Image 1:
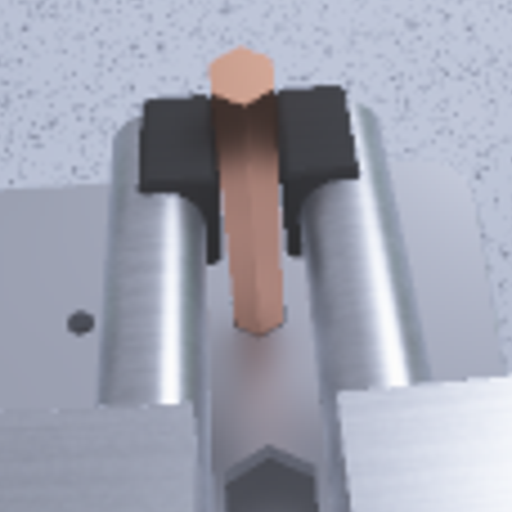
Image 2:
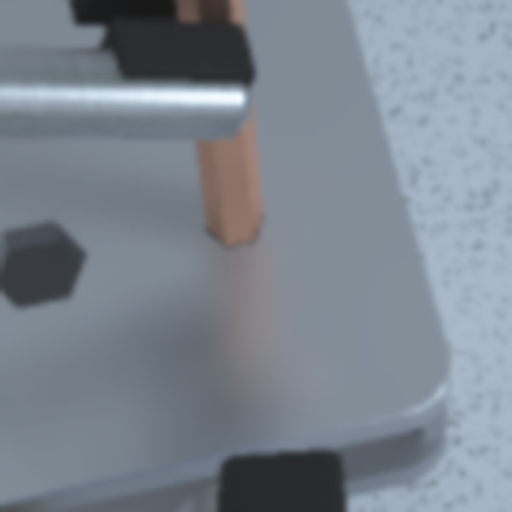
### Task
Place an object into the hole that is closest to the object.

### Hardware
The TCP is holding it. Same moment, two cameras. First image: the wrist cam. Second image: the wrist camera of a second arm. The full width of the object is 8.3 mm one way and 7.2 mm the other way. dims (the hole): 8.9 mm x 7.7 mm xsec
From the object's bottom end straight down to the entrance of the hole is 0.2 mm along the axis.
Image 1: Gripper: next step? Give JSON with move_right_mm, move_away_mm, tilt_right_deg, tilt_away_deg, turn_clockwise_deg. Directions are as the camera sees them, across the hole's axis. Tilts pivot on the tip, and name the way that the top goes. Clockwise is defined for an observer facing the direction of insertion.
{"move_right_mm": 0.0, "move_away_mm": 0.0, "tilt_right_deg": 0, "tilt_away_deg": 0, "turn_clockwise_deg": 0}
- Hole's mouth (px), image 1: x=258, y=311
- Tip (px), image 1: x=258, y=311
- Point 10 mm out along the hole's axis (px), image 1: x=256, y=281
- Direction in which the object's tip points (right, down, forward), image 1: [0.06, 0.62, 0.79]
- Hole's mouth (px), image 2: x=234, y=222
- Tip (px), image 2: x=234, y=221
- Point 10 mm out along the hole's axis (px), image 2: x=230, y=185
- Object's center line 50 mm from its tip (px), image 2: x=211, y=13
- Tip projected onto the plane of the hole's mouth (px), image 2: x=235, y=222
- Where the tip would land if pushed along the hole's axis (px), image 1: x=258, y=311
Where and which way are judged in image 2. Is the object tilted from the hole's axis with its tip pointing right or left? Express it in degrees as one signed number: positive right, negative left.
0
